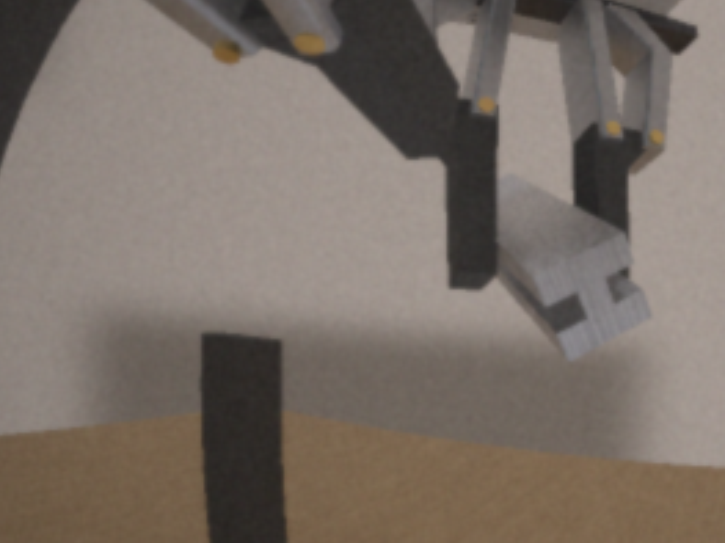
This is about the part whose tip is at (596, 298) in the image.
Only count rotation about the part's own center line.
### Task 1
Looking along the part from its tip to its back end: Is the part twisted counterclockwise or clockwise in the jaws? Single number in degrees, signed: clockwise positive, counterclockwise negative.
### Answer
-31
